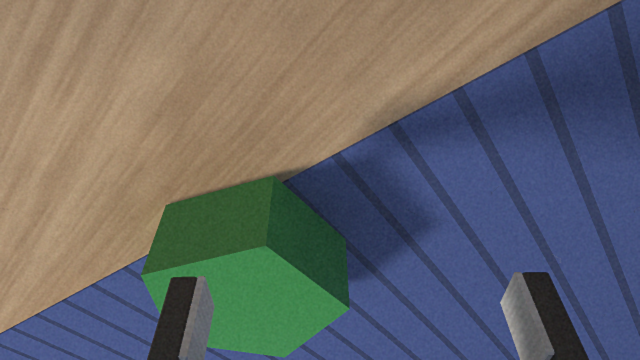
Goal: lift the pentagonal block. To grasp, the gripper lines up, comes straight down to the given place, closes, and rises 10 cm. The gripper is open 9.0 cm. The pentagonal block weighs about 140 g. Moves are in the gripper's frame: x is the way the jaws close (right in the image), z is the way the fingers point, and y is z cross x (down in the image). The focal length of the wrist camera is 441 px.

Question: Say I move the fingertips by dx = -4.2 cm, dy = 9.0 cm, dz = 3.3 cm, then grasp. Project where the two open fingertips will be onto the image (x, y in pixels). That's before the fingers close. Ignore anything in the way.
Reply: (170, 338) and (351, 336)

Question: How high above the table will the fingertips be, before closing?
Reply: 2.2 cm

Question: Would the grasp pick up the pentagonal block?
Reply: No.

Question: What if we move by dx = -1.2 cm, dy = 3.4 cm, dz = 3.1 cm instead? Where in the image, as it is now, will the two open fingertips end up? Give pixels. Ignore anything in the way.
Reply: (209, 274) and (429, 271)

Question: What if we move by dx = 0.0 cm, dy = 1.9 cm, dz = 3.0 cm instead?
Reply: (233, 251) and (468, 248)
